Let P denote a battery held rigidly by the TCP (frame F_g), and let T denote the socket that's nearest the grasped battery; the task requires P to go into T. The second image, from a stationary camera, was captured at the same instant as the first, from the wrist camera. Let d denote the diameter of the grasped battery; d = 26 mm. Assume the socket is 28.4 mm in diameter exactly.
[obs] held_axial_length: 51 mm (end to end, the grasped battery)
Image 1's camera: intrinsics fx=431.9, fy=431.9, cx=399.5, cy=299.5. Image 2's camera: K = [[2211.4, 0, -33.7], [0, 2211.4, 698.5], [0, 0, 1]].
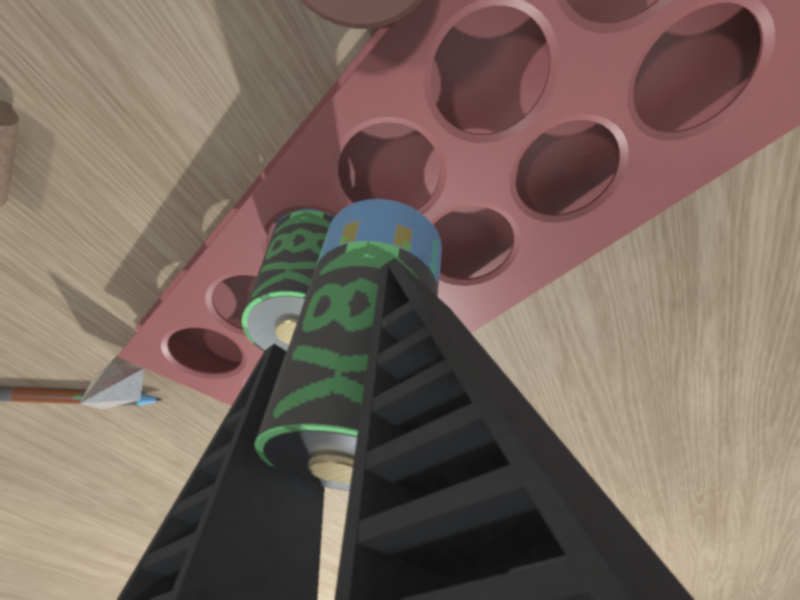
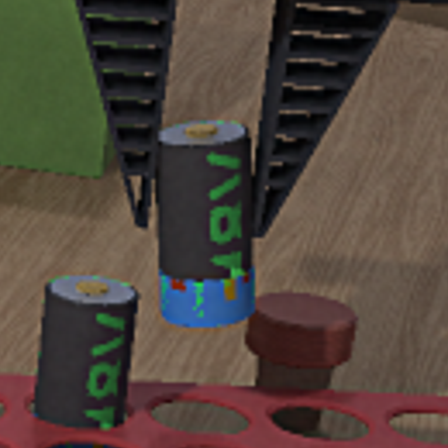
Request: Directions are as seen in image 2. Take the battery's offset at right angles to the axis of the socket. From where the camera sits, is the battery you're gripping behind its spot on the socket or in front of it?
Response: In front
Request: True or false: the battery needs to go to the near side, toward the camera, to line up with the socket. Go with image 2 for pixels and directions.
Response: False
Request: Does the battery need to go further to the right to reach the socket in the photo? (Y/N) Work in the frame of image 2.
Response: Y
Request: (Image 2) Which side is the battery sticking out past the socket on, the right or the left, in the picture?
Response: left
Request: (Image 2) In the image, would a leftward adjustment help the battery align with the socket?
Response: No
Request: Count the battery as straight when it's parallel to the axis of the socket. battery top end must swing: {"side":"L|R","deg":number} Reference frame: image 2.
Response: {"side":"R","deg":10}
